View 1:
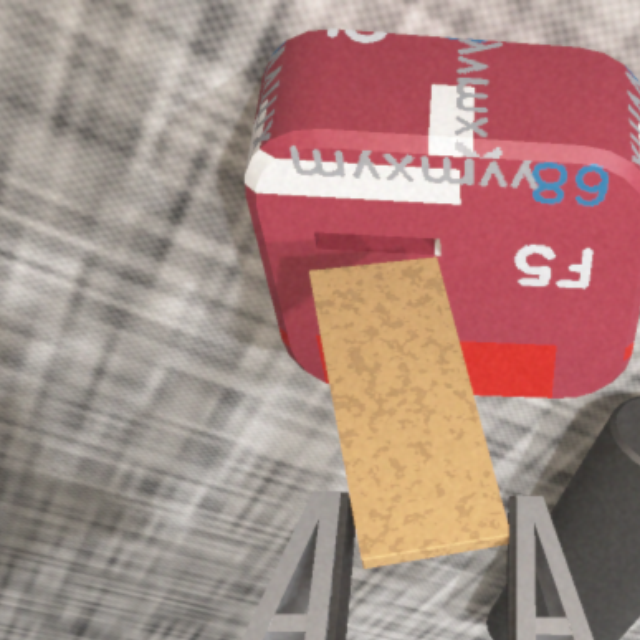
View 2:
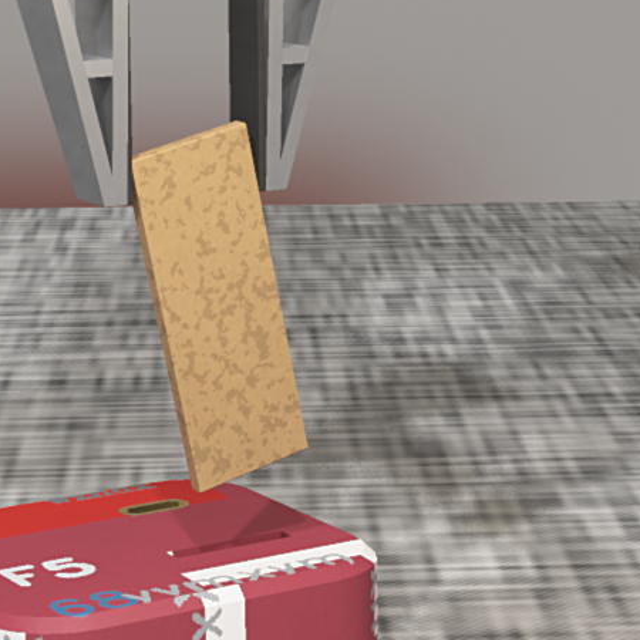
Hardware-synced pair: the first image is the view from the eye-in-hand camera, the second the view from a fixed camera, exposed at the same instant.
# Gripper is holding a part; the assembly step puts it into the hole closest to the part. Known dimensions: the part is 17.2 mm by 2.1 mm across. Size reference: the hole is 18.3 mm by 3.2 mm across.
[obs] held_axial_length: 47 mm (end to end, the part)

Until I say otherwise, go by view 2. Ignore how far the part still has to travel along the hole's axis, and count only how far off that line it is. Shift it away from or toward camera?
Away
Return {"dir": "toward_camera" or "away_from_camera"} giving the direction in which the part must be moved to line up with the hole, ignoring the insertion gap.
{"dir": "away_from_camera"}
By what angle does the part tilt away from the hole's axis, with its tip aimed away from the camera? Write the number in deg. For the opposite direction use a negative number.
8
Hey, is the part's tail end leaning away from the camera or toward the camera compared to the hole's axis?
Toward
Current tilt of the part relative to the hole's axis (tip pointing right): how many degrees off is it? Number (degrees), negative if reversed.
10
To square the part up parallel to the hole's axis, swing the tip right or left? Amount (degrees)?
Left, 10°
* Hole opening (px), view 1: (378, 243)
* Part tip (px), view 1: (374, 269)
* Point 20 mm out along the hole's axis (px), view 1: (369, 347)
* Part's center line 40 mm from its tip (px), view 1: (427, 504)
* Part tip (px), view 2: (250, 468)
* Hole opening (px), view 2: (230, 544)
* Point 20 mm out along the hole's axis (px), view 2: (228, 404)
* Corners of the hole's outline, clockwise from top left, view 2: (166, 552), (280, 530), (292, 536), (177, 558)
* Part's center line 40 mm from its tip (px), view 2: (194, 190)
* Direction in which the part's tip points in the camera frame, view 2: [0.15, 0.92, 0.35]
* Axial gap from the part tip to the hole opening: 13 mm
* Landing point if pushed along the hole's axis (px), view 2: (252, 558)
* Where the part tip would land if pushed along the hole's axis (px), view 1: (380, 203)
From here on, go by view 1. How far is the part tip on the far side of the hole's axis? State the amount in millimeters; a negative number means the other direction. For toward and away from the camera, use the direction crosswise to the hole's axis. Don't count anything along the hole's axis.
-8
